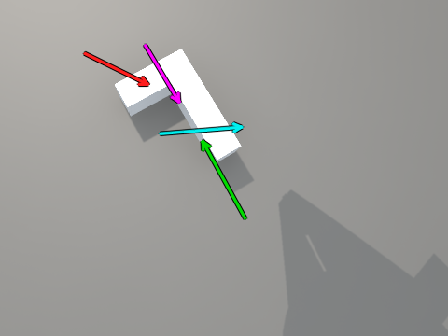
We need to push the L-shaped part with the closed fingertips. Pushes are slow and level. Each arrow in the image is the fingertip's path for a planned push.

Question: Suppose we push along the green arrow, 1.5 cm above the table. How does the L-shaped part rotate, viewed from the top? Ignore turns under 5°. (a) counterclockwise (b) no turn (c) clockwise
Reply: b
